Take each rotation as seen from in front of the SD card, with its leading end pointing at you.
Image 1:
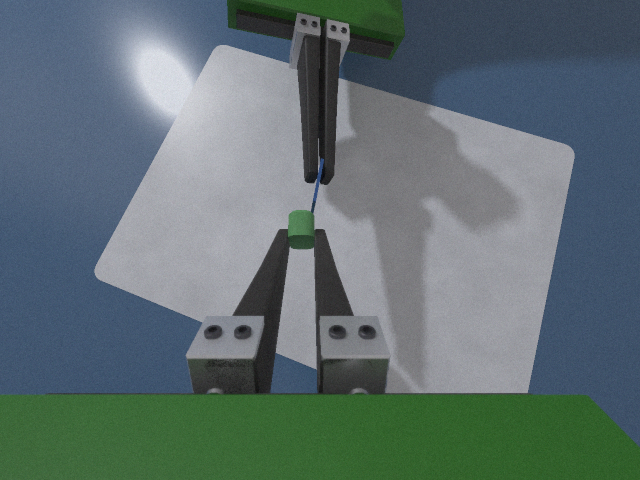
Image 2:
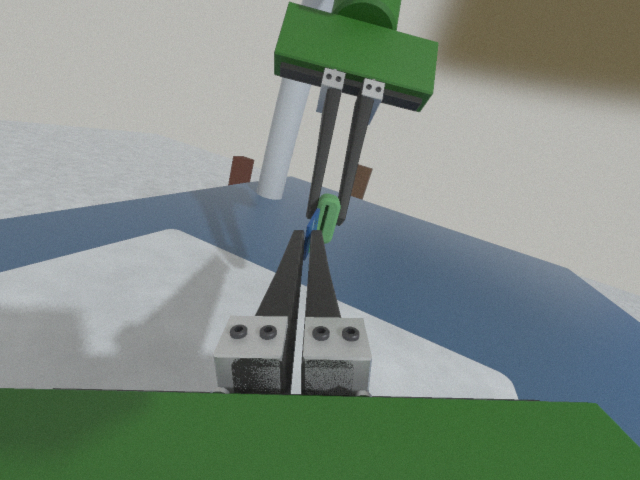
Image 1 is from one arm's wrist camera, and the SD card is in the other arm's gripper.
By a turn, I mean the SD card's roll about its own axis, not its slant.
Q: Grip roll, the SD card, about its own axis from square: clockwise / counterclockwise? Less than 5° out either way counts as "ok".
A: counterclockwise
